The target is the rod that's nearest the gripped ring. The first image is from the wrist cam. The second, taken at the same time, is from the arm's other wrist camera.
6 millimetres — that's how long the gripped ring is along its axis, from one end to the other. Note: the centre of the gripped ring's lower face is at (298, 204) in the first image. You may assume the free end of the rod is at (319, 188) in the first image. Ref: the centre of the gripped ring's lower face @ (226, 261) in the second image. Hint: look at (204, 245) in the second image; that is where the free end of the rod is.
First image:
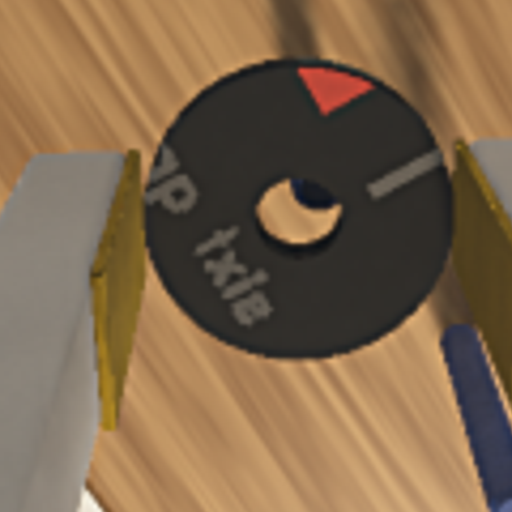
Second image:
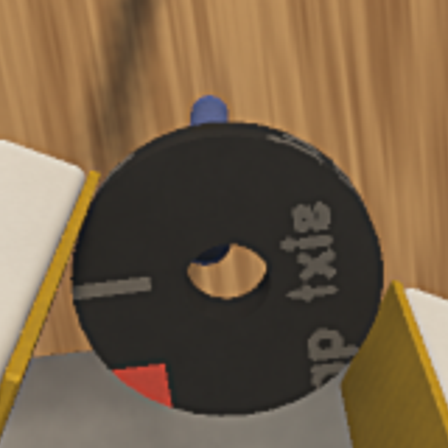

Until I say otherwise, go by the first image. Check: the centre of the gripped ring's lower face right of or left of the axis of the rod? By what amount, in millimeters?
Left, 3 mm
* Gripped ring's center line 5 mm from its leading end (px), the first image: (298, 217)
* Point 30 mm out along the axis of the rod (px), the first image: (328, 271)
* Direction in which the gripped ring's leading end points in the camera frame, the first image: [0.00, -0.32, 0.95]
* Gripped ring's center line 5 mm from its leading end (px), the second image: (227, 279)
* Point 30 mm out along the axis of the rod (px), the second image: (200, 375)
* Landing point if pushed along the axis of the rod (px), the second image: (226, 247)
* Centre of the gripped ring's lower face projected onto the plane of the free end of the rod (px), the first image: (297, 194)
